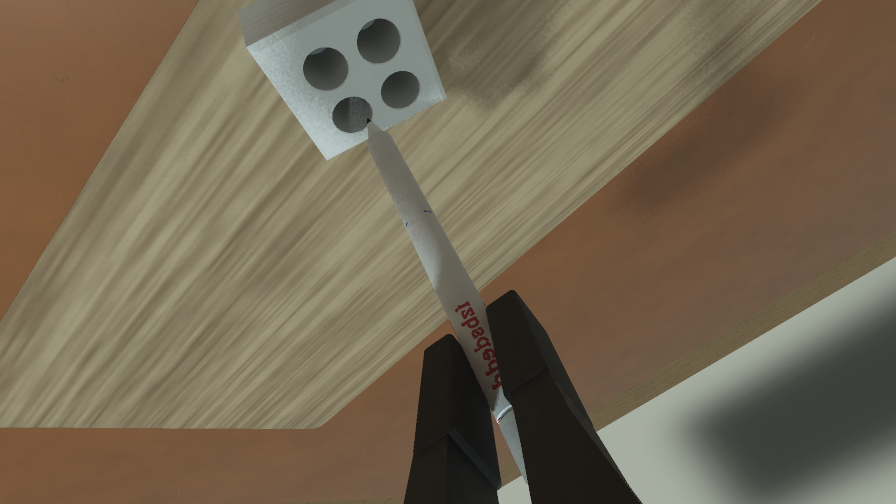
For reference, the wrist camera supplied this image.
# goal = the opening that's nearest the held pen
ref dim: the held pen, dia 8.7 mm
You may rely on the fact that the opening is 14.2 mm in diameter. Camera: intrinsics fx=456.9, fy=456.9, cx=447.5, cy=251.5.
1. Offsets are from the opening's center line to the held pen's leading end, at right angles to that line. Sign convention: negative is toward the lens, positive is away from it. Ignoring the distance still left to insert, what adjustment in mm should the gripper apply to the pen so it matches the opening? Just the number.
-3
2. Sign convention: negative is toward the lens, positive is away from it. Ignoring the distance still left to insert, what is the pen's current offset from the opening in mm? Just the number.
3
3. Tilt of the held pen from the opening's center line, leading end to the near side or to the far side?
Far side
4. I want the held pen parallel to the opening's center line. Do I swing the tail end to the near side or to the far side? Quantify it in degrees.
5° to the far side
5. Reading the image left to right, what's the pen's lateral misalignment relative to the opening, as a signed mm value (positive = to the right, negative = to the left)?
+4 mm
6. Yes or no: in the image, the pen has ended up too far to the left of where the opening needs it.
No
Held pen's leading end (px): x=368, y=119
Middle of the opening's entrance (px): x=352, y=115
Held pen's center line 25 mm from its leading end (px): x=386, y=155
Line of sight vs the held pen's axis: 30°
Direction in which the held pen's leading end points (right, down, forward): [-0.35, -0.66, 0.67]
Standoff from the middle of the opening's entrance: 0.001 m
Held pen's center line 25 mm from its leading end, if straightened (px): x=388, y=161
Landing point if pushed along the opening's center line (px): x=367, y=117
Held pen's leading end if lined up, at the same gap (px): x=353, y=117
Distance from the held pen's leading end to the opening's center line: 0.005 m
